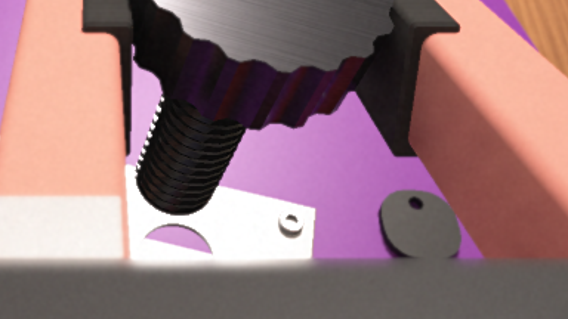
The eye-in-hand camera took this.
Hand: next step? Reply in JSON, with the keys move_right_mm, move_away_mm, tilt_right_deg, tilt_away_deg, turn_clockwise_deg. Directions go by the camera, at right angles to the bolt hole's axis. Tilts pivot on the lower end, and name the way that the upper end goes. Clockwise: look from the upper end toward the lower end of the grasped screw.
{"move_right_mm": 4.4, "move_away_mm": -1.0, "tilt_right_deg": -5, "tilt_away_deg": -2, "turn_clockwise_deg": 0}

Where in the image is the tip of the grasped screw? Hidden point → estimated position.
(173, 181)

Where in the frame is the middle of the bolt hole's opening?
(176, 257)

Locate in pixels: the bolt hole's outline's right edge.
(213, 268)

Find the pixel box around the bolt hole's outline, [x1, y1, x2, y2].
[138, 223, 214, 293]

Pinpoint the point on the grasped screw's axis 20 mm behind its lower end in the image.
(199, 122)

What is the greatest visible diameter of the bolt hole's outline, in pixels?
78

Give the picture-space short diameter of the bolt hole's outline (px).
69

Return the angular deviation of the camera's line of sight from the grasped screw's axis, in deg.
34

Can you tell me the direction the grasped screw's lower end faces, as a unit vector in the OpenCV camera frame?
[-0.16, 0.64, 0.75]

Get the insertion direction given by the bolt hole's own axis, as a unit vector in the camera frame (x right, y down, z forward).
[-0.07, 0.65, 0.76]

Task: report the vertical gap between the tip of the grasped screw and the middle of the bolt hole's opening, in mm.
26.5

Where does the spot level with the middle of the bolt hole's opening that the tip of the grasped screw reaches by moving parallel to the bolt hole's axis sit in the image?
(157, 246)

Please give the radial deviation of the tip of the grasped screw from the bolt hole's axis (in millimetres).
4.5
